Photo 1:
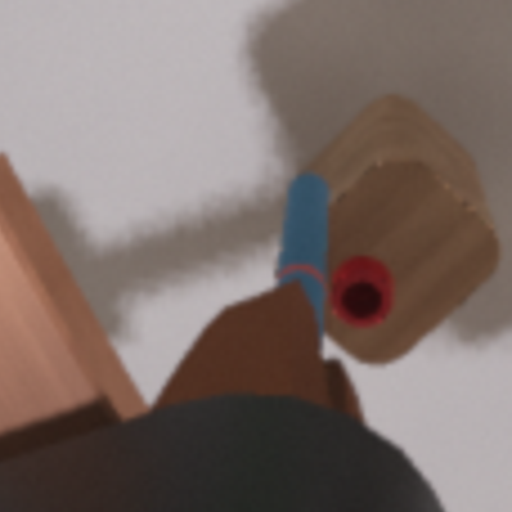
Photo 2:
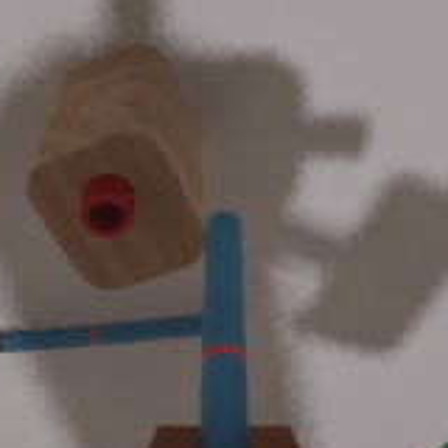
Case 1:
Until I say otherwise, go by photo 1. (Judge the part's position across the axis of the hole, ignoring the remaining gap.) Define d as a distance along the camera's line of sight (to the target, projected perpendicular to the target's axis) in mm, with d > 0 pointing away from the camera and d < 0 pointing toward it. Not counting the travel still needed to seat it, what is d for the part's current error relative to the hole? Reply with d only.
-22
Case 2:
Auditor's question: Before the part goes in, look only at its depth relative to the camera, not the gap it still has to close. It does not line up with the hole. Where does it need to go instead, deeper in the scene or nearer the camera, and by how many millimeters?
Deeper in the scene, 22 mm
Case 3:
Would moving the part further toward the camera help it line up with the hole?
No
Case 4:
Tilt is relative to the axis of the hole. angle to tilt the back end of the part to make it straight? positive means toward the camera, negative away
+3°
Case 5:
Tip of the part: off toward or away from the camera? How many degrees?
Toward, 3°
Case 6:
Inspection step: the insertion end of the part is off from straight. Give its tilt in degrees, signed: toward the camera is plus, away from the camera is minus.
3°
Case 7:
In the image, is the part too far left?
Yes
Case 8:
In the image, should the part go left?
No
